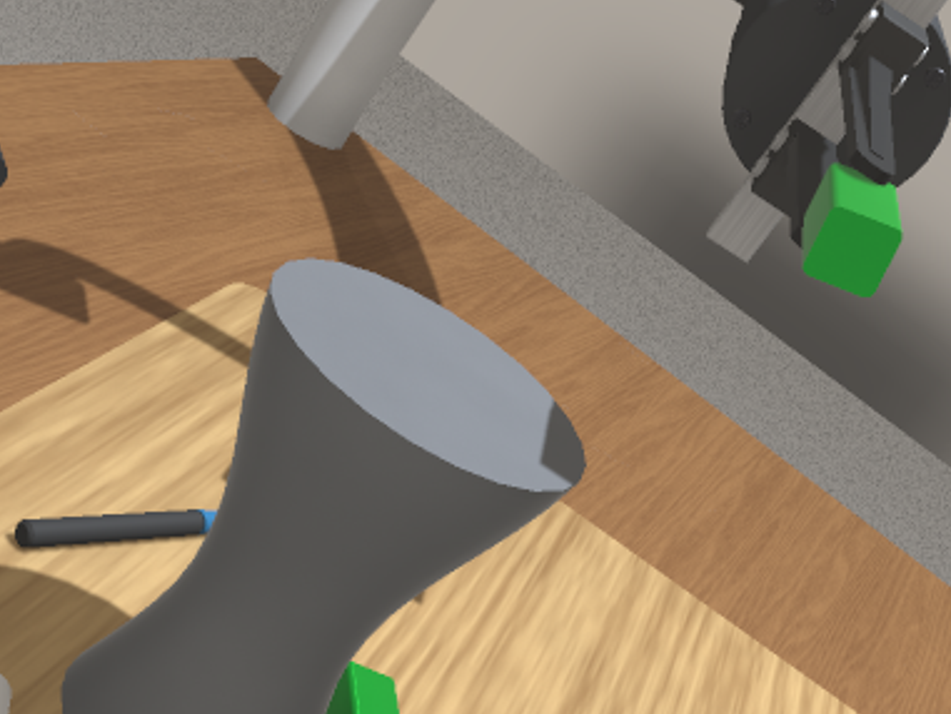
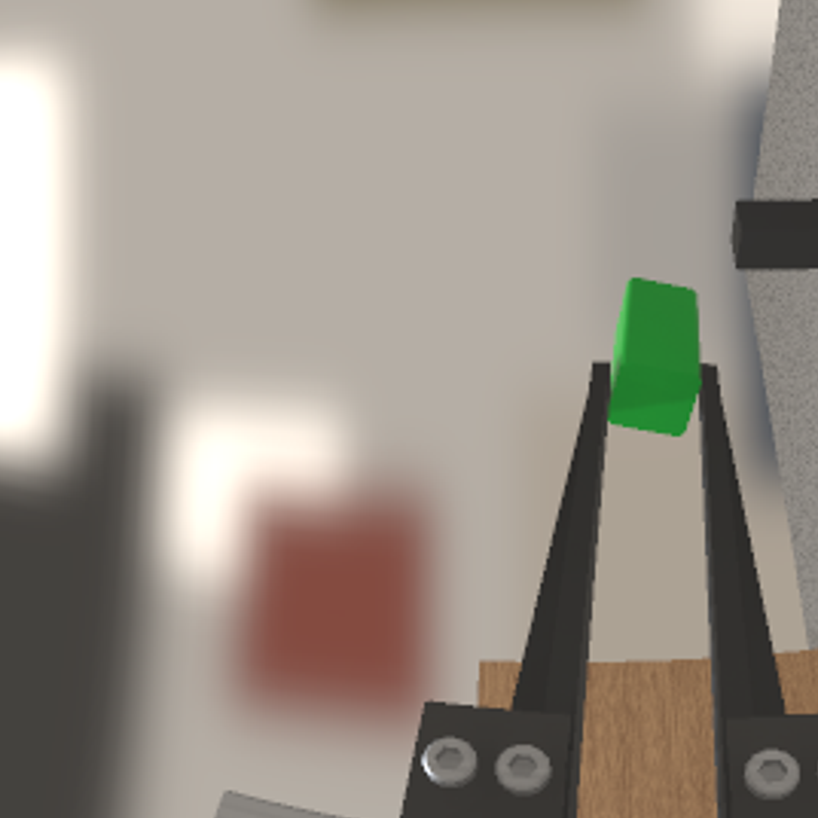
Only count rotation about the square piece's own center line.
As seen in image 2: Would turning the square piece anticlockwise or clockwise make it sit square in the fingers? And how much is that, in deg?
12 deg anticlockwise
